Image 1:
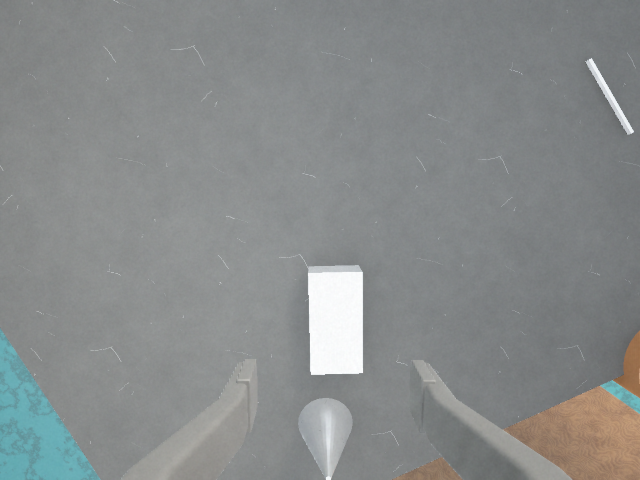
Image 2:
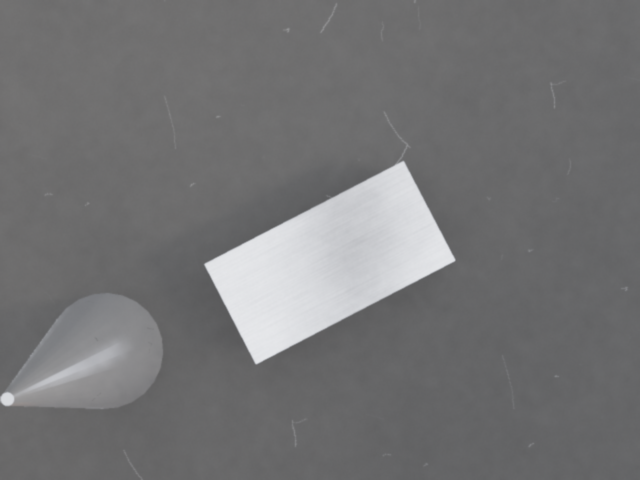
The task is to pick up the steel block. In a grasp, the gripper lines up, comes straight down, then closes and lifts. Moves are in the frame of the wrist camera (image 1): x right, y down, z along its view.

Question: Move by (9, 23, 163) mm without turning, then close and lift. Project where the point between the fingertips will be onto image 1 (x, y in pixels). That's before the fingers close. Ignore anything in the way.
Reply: (337, 338)

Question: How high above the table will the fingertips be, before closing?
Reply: 15 mm

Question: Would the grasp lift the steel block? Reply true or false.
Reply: true
